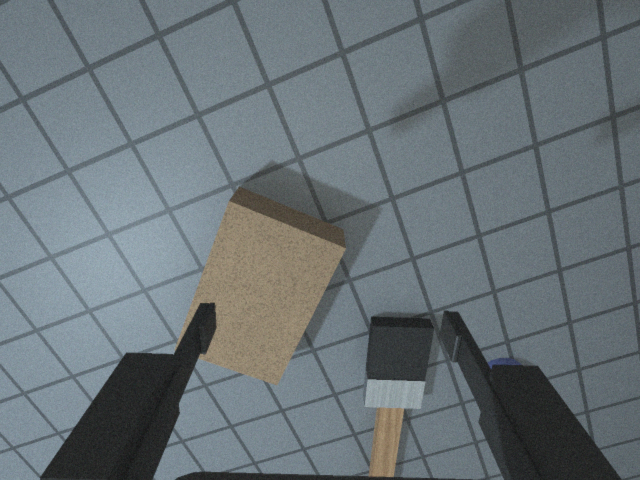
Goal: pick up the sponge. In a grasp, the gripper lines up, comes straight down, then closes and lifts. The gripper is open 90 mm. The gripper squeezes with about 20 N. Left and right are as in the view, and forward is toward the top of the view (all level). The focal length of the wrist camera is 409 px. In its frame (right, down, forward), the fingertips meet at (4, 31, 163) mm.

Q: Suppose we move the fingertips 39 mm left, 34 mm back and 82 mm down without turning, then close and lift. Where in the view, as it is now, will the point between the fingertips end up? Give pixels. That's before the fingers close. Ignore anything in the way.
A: (263, 290)

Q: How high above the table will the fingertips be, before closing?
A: 26 mm

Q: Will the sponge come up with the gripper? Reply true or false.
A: true

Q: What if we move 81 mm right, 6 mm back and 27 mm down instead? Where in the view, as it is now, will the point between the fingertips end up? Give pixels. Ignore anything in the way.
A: (502, 296)

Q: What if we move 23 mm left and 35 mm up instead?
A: (258, 380)

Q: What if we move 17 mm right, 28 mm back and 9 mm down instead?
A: (367, 360)

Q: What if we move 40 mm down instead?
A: (327, 273)
